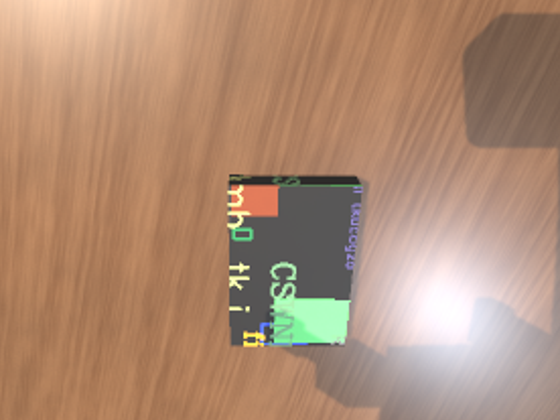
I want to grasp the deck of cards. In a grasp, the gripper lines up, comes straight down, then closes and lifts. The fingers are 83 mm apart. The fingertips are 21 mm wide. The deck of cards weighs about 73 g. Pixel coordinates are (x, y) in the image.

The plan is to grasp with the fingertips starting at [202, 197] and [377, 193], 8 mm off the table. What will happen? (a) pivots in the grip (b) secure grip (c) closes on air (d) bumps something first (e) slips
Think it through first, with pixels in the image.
Way in: clear.
The fingers overlap it by 9 mm from their tips.
Width at the pads: 60 mm
Once gripped, the pads press on it head-on.
Weight: about 73 g
Center of mass: [289, 264], 37 mm horizontally from the middle of where it's gripped
The pads can hold that.
Answer: b
